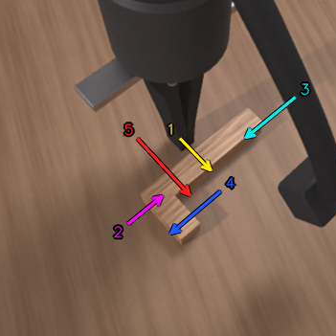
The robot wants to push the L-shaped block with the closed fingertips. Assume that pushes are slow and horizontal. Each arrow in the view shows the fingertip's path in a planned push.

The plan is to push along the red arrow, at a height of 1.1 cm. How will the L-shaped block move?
It slides, and turns counterclockwise by about 25° (seen from above).
